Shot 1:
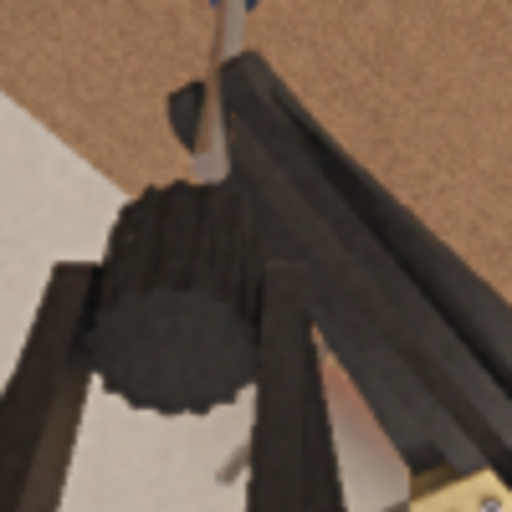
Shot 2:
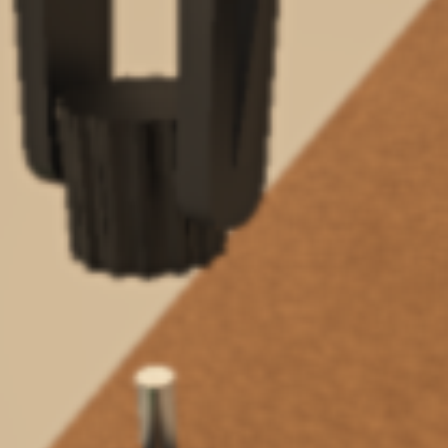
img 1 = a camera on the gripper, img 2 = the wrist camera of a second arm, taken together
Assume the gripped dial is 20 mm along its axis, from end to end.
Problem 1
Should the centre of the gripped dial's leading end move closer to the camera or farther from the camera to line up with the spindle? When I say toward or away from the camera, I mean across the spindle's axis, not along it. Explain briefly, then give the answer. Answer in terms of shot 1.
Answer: Shot 1: leading end at (190, 244), spindle at (210, 168)
Shot 2: leading end at (149, 247), spindle at (155, 376)
Let g be the gap along the axis, d the offset away from shot 1's camera, and s the offset to the right in shot 1
s ≈ -1.2 mm
In shot 1 it looks 10.1 mm out along the axis: 0.59 g + 0.81 d = 10.1
In shot 2 it looks 17.3 mm out along the axis: 0.86 g - 0.32 d - 0.4 s = 17.3
Solving: g = 19.0 mm, d = -1.4 mm
Answer: farther
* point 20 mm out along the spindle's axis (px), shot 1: (197, 258)
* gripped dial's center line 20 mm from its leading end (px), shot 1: (174, 351)
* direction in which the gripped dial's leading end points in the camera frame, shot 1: [-0.01, -0.54, 0.84]
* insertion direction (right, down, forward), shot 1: [-0.01, -0.55, 0.84]
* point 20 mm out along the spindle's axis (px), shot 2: (146, 245)
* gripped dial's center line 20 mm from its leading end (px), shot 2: (140, 100)
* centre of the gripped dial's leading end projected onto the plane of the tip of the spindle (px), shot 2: (157, 369)
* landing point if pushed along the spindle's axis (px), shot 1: (202, 158)
